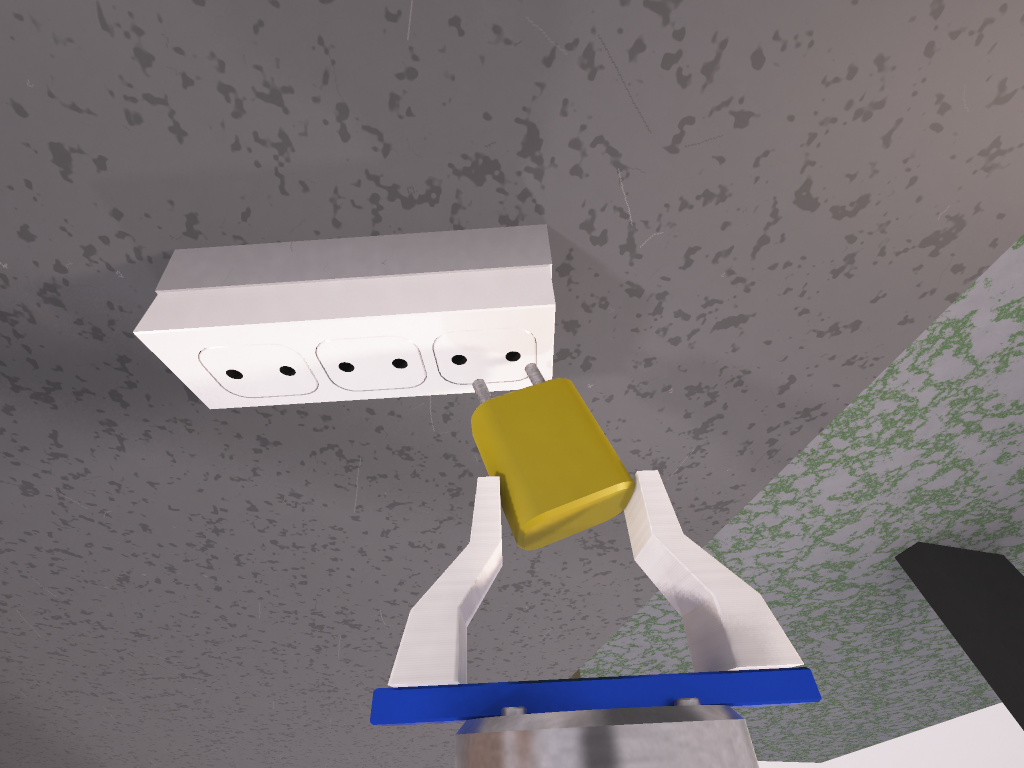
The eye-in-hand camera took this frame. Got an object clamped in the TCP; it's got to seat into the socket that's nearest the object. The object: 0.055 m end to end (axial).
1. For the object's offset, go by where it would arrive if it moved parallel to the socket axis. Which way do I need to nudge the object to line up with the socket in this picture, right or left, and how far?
Left, 6.1 mm
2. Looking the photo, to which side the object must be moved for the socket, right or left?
Left
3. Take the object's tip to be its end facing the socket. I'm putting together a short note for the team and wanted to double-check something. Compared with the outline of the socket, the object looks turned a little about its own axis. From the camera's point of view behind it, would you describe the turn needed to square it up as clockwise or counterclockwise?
Counterclockwise
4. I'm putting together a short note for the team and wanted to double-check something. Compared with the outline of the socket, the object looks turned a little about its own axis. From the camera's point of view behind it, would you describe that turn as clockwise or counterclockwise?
Clockwise
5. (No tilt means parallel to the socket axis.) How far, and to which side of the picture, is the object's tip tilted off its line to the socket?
19.2° to the left
